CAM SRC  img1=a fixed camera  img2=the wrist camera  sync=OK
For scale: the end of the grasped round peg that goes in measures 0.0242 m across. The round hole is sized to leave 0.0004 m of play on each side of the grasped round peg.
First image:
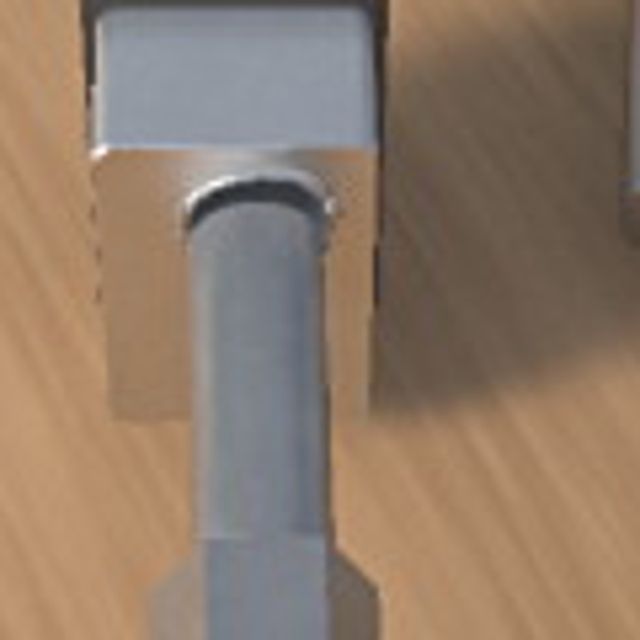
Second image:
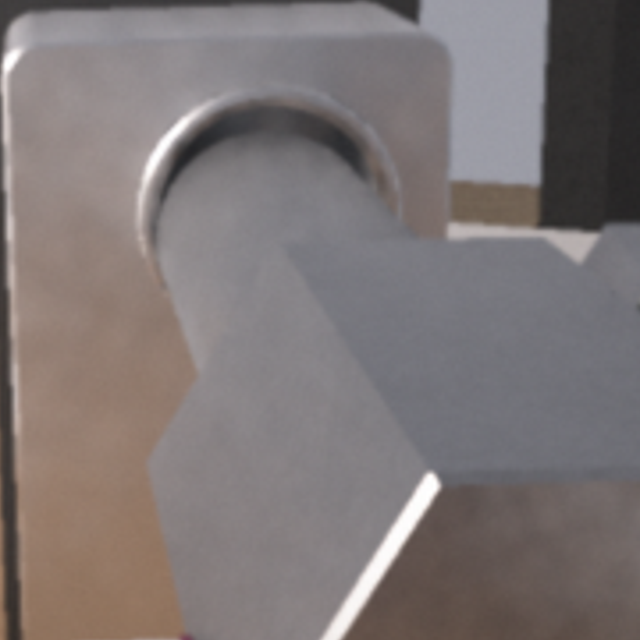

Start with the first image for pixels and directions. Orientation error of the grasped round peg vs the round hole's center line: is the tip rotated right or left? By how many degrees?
0.9° left
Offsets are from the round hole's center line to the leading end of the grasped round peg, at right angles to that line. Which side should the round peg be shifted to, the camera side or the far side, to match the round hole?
The camera side, 2 mm.
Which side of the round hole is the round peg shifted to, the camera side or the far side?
The far side, 2 mm.
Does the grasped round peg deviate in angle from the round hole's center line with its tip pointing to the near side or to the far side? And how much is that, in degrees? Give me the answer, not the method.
0.0°
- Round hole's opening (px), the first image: (260, 227)
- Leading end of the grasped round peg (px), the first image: (255, 244)
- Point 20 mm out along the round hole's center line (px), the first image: (261, 317)
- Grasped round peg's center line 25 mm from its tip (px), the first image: (258, 357)
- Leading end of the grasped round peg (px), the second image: (265, 237)
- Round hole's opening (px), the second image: (270, 217)
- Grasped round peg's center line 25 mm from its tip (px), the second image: (300, 294)
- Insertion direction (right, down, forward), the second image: [-0.02, -0.27, 0.96]
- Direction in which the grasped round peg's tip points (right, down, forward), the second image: [-0.04, -0.27, 0.96]
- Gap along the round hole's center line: 3 mm
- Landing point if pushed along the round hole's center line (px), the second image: (262, 232)
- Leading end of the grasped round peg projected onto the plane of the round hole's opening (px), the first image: (255, 233)
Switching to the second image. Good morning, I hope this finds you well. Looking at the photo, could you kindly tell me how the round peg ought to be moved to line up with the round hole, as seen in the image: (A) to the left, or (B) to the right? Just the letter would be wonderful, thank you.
B
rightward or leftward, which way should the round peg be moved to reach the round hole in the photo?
rightward
